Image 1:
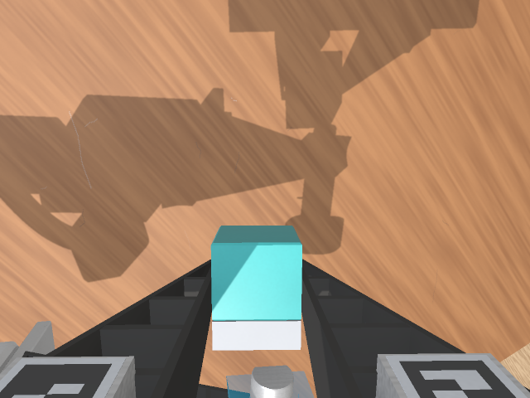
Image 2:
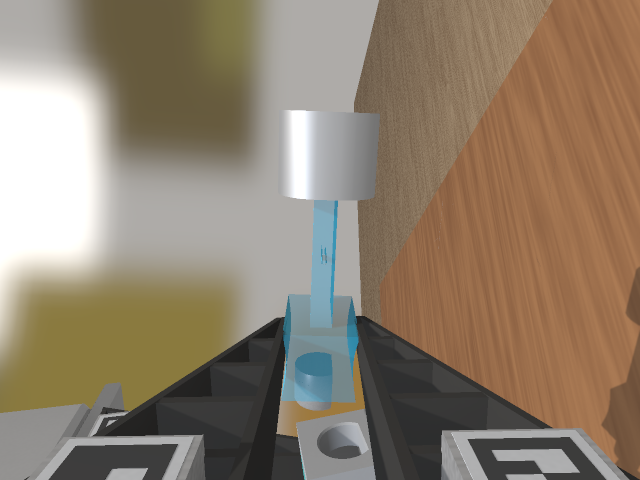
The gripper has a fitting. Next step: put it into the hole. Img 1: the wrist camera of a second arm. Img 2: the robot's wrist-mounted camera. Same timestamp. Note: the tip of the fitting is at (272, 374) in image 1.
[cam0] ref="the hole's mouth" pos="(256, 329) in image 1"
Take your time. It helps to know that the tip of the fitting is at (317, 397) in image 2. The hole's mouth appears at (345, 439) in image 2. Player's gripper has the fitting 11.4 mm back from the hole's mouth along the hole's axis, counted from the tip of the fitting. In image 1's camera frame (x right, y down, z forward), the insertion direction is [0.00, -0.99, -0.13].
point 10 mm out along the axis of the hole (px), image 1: (256, 359)
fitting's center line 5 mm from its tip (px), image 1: (271, 387)
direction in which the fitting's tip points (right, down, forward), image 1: [0.07, -0.96, -0.27]
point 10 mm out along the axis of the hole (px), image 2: (341, 407)
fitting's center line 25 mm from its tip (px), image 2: (320, 314)
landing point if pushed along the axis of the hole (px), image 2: (322, 433)
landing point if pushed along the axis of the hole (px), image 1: (273, 338)
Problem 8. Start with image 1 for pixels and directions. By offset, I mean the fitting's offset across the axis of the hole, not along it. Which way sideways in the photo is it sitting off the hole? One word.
right
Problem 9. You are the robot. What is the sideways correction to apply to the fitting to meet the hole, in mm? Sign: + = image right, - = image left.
-5.0 mm
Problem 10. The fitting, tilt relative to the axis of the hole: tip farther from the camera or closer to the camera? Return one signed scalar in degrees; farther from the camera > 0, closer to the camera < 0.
-8
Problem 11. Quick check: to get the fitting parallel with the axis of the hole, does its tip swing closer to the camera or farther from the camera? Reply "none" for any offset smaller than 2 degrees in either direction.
farther
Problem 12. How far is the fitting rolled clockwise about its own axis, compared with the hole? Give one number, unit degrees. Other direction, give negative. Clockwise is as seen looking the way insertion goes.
+9
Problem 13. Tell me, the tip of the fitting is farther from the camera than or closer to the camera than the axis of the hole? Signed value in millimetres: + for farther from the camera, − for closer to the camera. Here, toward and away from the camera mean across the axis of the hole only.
-5.6
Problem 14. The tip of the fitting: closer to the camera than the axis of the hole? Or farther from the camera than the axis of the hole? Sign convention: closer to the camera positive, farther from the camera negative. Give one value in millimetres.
+5.6
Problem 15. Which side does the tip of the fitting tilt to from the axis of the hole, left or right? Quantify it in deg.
4 degrees right
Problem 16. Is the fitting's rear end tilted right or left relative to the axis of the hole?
left
